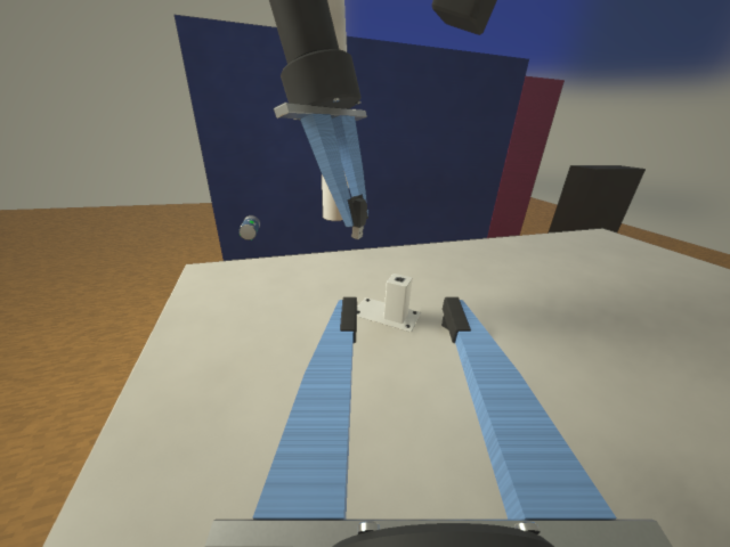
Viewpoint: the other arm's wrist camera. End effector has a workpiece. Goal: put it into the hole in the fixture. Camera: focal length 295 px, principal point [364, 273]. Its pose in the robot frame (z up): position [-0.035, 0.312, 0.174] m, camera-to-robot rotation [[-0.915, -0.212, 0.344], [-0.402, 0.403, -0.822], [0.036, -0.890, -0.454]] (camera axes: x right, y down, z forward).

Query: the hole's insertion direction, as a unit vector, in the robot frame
[0.00, 0.00, -1.00]
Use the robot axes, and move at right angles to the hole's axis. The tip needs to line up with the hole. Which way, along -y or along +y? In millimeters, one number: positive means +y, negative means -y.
-1.8
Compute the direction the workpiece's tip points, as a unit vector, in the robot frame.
[0.07, -0.01, -1.00]
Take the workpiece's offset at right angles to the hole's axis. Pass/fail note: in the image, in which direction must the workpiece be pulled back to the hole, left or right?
Right
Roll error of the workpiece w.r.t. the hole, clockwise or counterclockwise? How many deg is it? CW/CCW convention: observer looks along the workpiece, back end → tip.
Hard to tell from this view: somewhere between 39° clockwise and 23° counterclockwise. A closer look or another angle would help.
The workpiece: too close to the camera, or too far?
Too far
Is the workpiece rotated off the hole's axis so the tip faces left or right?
left
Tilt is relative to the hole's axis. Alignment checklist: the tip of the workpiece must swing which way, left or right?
right
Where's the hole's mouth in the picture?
[399, 279]
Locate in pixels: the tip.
[356, 237]
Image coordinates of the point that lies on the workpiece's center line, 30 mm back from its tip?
[359, 205]
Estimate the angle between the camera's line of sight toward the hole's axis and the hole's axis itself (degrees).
62°
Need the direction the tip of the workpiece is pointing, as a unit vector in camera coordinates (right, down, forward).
[-0.10, 0.87, 0.49]
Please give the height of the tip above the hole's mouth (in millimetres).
34.8 mm
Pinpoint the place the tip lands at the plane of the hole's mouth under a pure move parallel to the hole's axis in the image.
[355, 270]
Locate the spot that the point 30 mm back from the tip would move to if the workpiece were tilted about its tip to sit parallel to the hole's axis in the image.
[357, 205]
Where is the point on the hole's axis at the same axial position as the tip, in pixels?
[403, 245]
